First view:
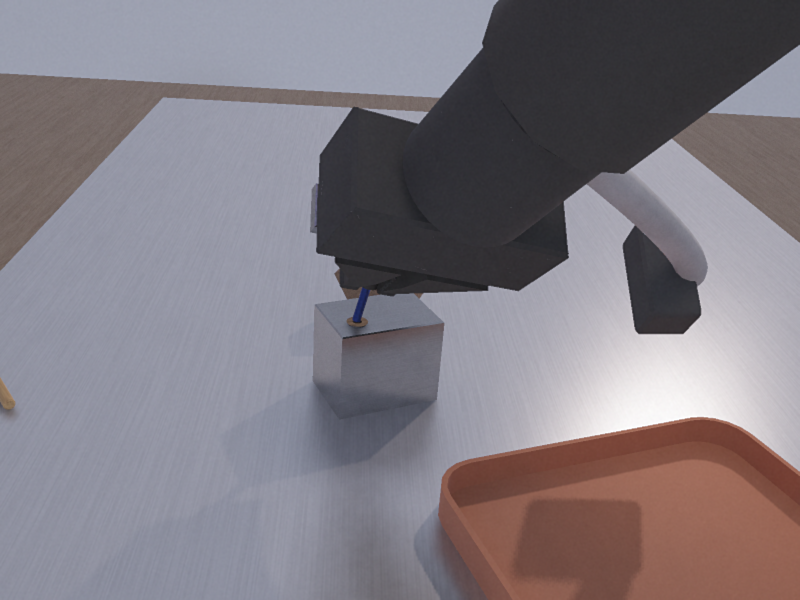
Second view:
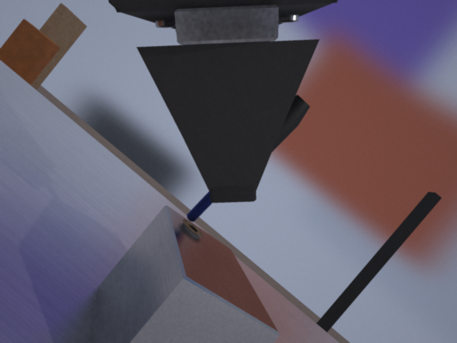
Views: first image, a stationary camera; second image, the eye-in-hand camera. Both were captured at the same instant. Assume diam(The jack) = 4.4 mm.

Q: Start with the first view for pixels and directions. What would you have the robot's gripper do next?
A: Tilt the held banana plug's top 14° left and 5° closer to the camera, pivoting on its tip. Shift the held banana plug 1 mm right and 3 mm farther from the camera. Then guide it straight in.
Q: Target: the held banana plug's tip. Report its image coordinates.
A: (355, 321)
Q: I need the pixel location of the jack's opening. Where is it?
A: (357, 321)
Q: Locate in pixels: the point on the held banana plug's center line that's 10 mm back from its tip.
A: (362, 301)
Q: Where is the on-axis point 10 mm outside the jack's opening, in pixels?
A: (358, 302)
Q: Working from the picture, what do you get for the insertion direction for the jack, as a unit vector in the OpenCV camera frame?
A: [-0.06, 0.90, 0.44]
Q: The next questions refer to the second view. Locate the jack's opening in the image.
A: (193, 228)
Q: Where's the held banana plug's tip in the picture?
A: (189, 218)
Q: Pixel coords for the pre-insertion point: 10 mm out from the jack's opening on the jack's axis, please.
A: (209, 207)
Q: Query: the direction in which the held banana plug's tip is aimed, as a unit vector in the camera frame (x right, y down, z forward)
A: [-0.66, 0.70, 0.27]
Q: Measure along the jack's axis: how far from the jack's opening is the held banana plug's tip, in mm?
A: 2 mm
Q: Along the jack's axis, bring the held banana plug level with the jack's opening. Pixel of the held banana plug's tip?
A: (186, 222)
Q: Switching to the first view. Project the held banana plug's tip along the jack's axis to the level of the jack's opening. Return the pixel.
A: (355, 324)
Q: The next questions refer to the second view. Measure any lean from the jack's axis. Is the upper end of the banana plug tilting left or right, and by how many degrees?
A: Right, 4 degrees
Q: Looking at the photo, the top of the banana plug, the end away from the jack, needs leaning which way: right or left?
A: left
